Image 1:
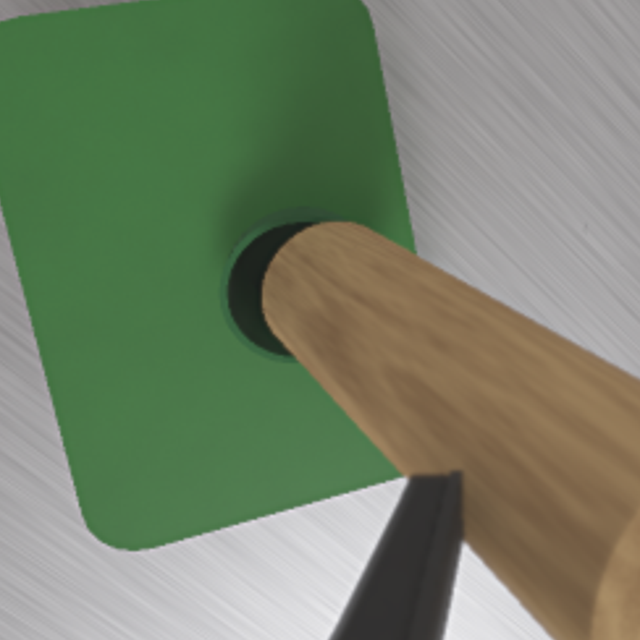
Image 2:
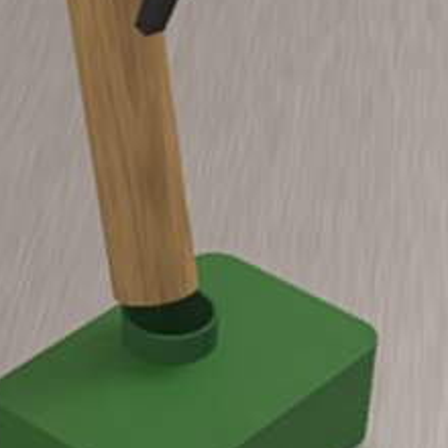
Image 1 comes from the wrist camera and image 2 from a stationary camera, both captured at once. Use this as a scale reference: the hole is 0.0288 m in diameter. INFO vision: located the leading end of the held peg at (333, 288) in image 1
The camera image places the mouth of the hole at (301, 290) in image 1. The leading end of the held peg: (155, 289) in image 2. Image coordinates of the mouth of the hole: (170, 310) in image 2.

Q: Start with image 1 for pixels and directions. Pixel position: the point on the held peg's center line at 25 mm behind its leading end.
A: (377, 323)
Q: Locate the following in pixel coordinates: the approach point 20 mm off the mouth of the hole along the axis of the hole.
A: (299, 316)
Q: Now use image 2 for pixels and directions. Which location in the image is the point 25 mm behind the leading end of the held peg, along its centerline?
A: (144, 216)
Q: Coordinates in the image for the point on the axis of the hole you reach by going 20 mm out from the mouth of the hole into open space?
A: (172, 258)
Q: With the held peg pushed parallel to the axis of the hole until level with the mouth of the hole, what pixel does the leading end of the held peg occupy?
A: (155, 302)
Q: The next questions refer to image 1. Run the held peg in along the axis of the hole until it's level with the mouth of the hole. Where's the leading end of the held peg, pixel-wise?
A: (332, 282)
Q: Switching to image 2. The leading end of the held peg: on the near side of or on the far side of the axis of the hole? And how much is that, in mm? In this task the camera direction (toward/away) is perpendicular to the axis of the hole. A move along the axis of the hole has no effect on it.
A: 4 mm to the far side
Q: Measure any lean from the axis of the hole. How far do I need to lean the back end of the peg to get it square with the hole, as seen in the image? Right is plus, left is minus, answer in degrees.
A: 10°
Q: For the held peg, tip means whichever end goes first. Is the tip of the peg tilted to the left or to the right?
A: The tip is tilted to the right.
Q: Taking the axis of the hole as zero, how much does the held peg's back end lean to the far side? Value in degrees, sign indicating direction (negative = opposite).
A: 15
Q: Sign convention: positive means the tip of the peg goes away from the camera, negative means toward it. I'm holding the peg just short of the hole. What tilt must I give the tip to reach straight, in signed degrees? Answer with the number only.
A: 15
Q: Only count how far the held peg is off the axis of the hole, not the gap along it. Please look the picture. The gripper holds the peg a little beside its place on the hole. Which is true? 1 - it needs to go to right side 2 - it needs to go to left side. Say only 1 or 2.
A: 1
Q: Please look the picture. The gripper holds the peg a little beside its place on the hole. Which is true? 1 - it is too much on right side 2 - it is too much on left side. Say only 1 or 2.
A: 2
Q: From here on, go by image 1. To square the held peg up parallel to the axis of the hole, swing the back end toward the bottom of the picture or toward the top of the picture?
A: Up
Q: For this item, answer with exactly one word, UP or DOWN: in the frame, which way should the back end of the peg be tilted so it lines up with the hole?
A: UP
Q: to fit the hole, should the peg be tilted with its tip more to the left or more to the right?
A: right
